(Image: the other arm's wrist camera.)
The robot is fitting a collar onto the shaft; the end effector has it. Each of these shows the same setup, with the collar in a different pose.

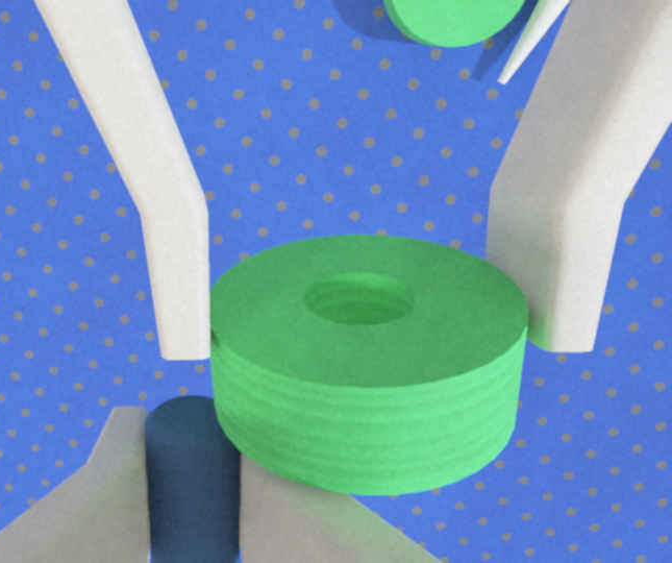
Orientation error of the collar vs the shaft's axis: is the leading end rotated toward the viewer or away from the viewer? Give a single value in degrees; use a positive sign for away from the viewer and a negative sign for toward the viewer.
7.7
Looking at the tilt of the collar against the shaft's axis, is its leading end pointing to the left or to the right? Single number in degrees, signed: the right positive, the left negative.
3.4
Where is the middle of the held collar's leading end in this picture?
[358, 394]
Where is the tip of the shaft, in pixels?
[192, 413]
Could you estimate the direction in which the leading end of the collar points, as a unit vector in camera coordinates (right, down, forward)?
[0.11, 0.89, 0.45]

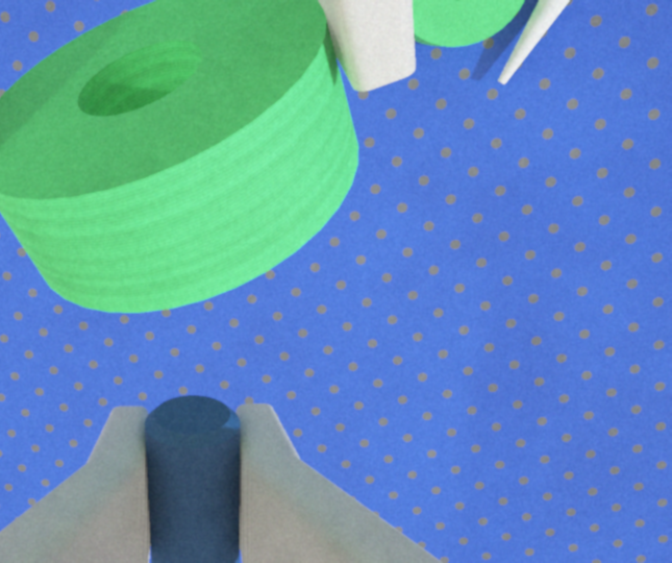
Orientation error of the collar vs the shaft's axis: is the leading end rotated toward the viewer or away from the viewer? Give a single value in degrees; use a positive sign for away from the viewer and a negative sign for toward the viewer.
21.6
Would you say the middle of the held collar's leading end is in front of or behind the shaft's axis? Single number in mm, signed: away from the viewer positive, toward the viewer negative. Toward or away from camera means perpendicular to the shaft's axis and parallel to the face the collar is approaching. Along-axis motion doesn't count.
-7
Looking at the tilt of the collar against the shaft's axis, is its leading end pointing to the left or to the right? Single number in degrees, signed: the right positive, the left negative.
19.1
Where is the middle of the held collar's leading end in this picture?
[188, 189]
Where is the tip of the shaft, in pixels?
[192, 413]
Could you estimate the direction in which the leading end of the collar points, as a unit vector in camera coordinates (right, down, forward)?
[0.36, 0.70, 0.62]
